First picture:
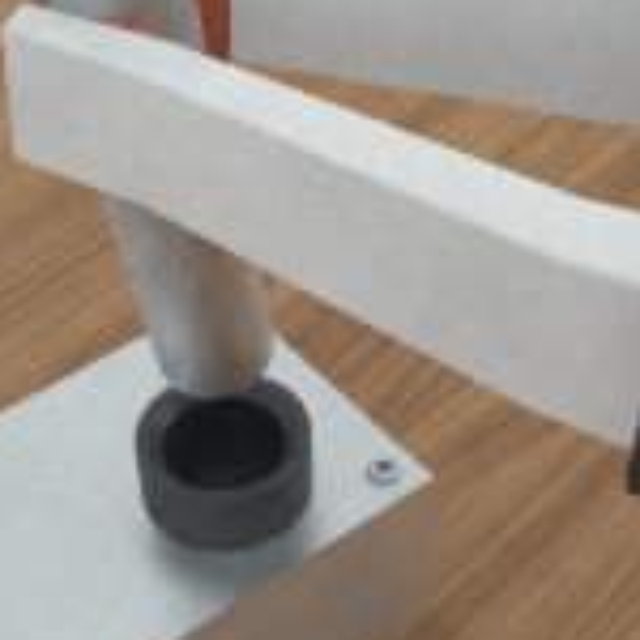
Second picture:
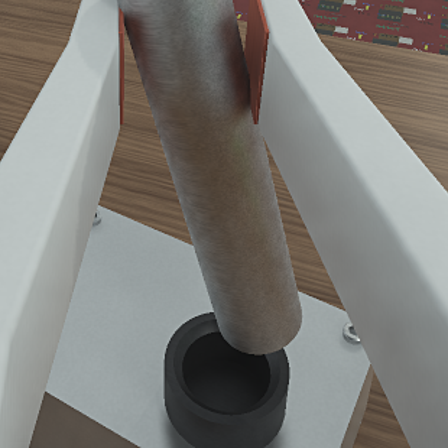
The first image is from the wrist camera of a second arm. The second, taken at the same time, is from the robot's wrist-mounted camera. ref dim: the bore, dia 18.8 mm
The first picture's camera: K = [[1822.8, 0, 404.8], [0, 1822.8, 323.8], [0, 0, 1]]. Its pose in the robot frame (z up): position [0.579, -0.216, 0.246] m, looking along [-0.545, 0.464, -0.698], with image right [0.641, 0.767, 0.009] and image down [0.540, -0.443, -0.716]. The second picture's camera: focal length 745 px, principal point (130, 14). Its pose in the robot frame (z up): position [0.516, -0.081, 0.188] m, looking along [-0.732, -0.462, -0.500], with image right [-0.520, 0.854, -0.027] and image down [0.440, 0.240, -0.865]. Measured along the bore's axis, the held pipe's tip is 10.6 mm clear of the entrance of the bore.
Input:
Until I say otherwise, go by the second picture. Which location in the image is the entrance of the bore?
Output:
(226, 364)
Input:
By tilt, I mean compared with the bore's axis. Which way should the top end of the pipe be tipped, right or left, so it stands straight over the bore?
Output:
It should be tipped right.
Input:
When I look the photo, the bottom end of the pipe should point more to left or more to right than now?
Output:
left
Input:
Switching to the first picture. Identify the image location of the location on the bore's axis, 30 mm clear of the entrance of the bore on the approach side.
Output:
(210, 287)
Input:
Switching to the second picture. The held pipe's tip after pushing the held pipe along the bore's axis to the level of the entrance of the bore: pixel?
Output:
(256, 348)
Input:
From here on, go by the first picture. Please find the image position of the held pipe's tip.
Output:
(215, 347)
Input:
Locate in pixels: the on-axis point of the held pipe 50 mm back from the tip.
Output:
(153, 133)
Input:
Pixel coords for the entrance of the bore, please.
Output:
(223, 434)
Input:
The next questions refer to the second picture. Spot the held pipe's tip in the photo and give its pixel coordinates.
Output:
(259, 316)
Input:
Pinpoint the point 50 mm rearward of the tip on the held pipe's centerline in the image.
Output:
(210, 134)
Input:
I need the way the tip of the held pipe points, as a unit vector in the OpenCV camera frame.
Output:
[0.26, 0.84, 0.48]
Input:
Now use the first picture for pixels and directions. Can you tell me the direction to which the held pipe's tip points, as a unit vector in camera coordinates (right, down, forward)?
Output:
[0.07, 0.55, 0.84]
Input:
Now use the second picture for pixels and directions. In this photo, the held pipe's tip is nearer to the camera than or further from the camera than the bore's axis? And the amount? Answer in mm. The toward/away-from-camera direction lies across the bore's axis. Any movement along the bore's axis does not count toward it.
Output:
Further, 4.7 mm
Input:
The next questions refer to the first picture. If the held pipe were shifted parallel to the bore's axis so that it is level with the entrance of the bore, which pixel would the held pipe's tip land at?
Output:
(219, 396)
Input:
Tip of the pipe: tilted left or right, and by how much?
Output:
Right by 6°
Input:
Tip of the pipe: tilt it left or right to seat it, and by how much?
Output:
Left by 6°
